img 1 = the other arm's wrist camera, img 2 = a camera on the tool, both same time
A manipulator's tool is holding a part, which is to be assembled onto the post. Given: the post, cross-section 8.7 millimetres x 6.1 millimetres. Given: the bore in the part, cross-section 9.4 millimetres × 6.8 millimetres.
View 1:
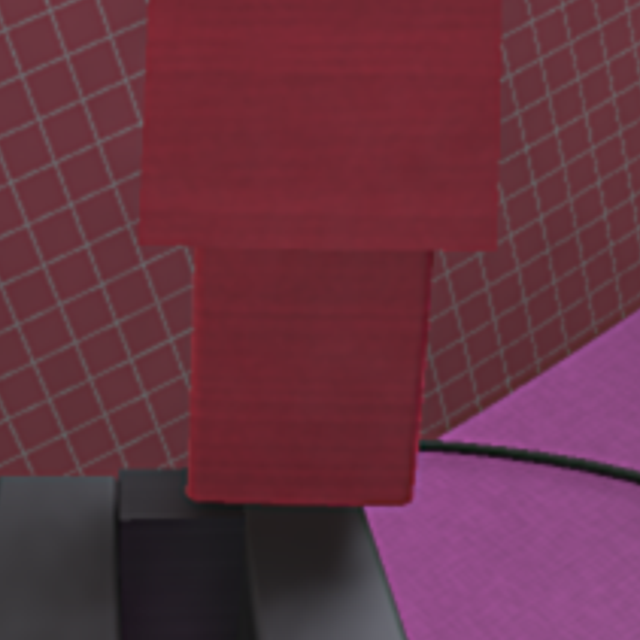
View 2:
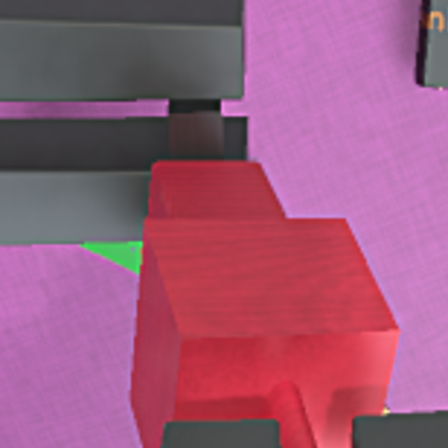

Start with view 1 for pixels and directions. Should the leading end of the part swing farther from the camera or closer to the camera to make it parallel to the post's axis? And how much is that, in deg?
farther, 10°
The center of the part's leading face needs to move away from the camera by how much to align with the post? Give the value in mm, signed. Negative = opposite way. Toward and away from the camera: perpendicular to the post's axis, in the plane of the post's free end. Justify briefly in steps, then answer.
View 1: leading end at (298,466), post at (180,492)
View 2: leading end at (201,220), post at (196,147)
Let g be the gap along the axis, d the offset away from view 1's camera, and s the offset to the right in view 1
s ≈ 8.3 mm
In view 1 it looks 2.0 mm out along the axis: 0.8 g + 0.6 d - 0.03 s = 2.0
In view 2 it looks 0.6 mm across the axis (right is positive): 1.0 d - 0.09 s = 0.6
Solving: g = 1.8 mm, d = 1.3 mm
Final answer: -1.3
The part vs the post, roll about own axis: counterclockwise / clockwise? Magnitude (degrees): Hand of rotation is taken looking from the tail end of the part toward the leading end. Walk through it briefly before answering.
Across its leading end, its midline runs from (191,462) to (405,467)
Matched to the post, that would run from (191,469) to (403,461)
So it's rolled about 7° clockwise
Final answer: clockwise, 7°
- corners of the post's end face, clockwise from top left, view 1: (118,469), (237,466), (245,516), (120,519)
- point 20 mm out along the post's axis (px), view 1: (186,245)
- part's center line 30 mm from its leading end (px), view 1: (317,50)
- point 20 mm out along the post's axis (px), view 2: (196,235)
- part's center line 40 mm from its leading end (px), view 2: (282,439)
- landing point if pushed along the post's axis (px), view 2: (201,212)
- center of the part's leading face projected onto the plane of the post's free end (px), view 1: (297,485)
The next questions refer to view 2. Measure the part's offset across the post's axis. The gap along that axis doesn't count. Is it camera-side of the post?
No.
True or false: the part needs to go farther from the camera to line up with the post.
False
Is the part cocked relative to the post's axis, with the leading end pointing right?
no
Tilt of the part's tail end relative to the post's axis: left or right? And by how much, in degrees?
right, 10°
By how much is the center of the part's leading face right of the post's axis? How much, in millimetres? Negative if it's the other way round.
0.6
